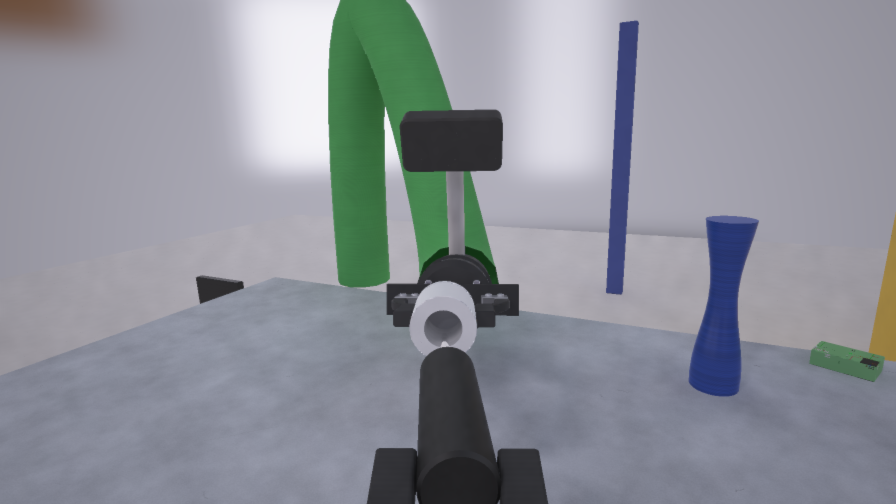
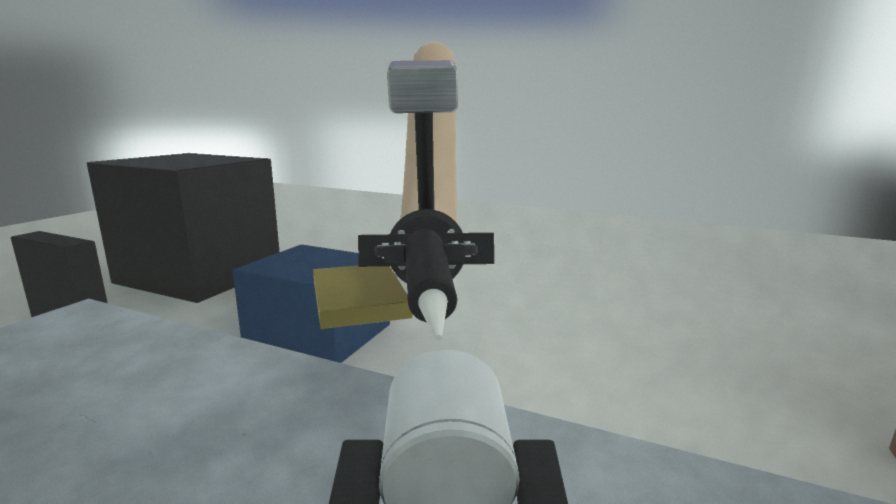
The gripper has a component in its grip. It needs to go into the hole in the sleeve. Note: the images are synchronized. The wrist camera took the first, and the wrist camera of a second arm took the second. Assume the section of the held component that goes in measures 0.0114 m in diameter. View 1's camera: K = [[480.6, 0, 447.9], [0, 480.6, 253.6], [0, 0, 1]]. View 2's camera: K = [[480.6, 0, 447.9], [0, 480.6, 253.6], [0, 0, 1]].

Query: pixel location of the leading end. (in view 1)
(444, 344)
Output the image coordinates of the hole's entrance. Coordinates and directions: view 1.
(443, 328)
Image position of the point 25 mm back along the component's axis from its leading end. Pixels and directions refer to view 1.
(447, 369)
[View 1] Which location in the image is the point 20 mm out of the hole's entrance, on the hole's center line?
(442, 343)
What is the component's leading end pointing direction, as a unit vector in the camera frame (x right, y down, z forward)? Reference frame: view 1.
[-0.04, -0.18, 0.98]
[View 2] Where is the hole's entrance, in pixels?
(445, 396)
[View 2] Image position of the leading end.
(438, 337)
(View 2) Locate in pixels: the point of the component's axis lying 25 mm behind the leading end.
(433, 304)
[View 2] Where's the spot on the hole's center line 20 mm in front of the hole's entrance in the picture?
(443, 357)
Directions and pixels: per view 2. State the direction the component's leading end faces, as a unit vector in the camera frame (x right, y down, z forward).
[0.10, 0.35, -0.93]
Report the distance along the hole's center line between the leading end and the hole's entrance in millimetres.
27.8 mm
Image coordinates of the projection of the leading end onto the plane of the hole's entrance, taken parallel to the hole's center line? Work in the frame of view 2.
(440, 388)
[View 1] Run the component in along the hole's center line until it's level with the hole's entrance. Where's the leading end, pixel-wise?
(445, 323)
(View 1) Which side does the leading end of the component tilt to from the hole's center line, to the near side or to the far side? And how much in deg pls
0.6 degrees to the near side
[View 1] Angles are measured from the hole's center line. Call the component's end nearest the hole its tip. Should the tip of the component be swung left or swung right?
It should be swung right.
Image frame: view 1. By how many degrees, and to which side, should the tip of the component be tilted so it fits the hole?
3.5° to the right
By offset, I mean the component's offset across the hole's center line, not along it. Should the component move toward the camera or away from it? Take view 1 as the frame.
away
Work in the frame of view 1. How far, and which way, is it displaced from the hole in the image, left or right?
1.1 mm right
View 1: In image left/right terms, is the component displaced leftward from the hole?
No
